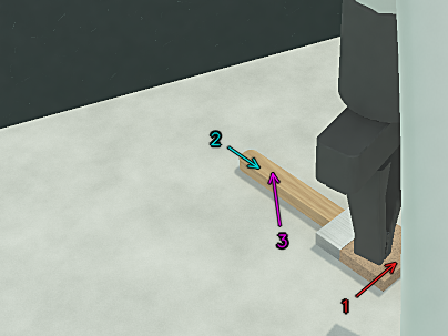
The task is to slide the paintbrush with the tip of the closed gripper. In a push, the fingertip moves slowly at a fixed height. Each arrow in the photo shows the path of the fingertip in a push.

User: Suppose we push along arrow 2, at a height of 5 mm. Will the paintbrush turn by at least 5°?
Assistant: No
